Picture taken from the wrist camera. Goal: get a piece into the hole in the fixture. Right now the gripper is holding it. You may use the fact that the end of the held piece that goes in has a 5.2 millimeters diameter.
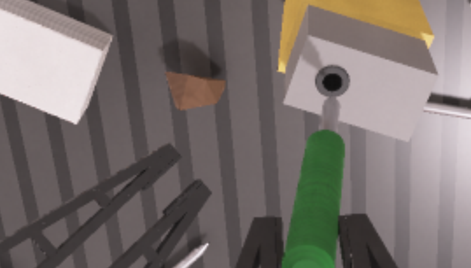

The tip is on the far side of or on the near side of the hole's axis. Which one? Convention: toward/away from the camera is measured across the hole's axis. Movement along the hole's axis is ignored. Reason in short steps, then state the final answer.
Tip at [332, 96], hole at [332, 82]
Gap along the axis ≈ 7.2 mm
Pushed straight in, it lands at [332, 87]
Its miss has a component of 5.0 px to the far side
Scale that way ≈ 2.96 px/mm
Offset = 5.0 / 2.96 = 1.7 mm
Answer: Far side

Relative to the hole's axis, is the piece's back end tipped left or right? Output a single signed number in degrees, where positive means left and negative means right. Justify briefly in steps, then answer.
Tip at [332, 96]
50 mm back along its center line: [322, 166]
If it were straight, that would be at [338, 179]
The difference has a component of 14.4 px left
At about 4.11 px/mm, that's 14.4 / 4.11 = 3.5 mm
Its back end leans asin(3.5 / 50) = 4° that way, so its tip points right
Answer: 4

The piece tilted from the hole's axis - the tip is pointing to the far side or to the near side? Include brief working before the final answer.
Tip at [332, 96]
50 mm back along its center line: [322, 166]
If it were straight, that would be at [338, 179]
The difference has a component of 12.5 px to the near side
At about 3.55 px/mm, that's 12.5 / 3.55 = 3.5 mm
Its back end leans asin(3.5 / 50) = 4° that way, so its tip points to the far side
Answer: Far side

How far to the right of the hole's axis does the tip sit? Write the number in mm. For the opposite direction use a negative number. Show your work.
Tip at [332, 96], hole at [332, 82]
Gap along the axis ≈ 7.2 mm
Pushed straight in, it lands at [332, 87]
Its miss has a component of 0.6 px left
Scale that way ≈ 3.25 px/mm
Offset = 0.6 / 3.25 = 0.2 mm
Answer: -0.2

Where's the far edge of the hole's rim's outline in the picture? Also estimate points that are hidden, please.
[333, 91]

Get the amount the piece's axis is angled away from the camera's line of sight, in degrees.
20

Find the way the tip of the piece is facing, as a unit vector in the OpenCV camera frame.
[0.19, -0.37, 0.91]

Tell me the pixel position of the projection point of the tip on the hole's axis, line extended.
[333, 91]
